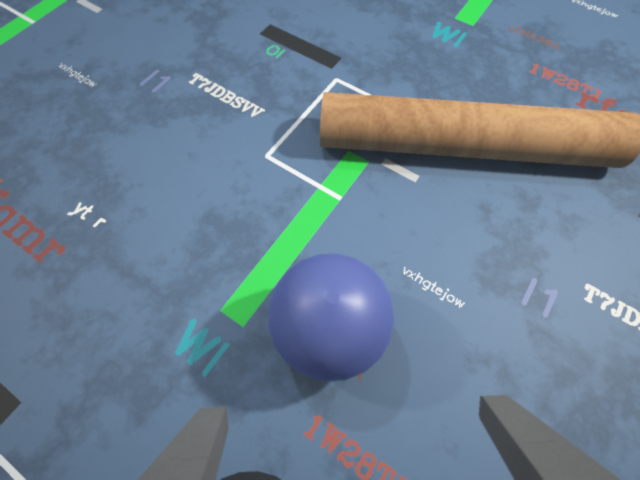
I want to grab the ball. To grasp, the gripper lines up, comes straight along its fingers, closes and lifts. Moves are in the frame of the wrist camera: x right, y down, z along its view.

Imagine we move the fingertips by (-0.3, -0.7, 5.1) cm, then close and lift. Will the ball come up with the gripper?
No.
